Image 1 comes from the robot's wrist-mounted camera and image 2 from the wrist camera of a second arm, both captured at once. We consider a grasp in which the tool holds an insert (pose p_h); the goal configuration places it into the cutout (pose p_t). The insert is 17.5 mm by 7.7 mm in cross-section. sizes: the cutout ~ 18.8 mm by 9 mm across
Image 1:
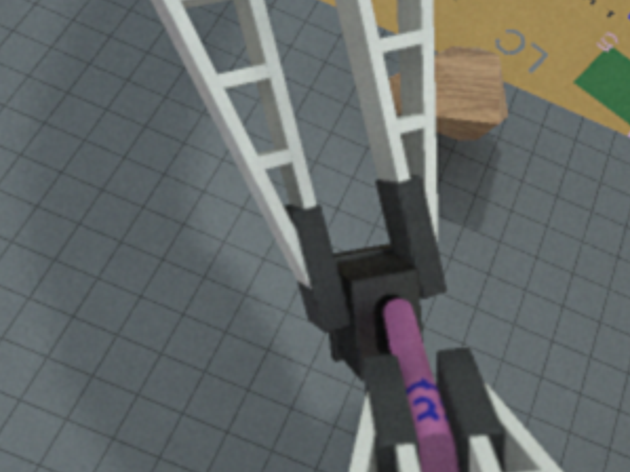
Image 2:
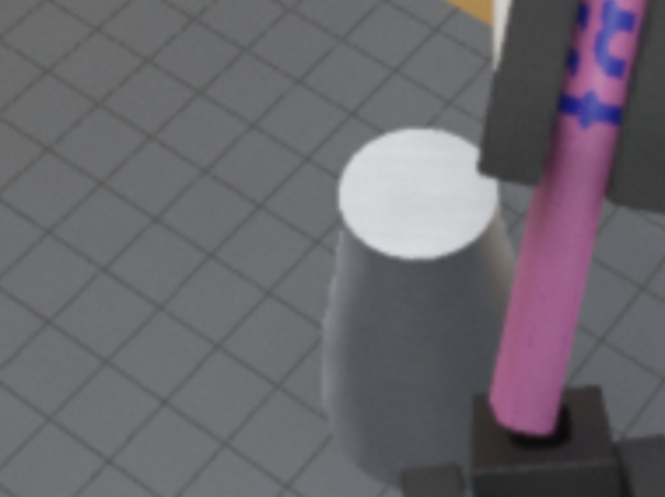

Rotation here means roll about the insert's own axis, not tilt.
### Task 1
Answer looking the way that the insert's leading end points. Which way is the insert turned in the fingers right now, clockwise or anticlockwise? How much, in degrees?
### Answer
7° anticlockwise
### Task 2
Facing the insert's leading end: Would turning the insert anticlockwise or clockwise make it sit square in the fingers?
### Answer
Anticlockwise
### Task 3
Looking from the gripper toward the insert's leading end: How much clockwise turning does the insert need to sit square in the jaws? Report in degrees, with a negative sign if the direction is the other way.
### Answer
7
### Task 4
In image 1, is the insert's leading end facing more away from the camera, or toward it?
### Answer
Away
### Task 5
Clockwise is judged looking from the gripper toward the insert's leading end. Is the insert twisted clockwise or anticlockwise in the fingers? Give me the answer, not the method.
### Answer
Anticlockwise
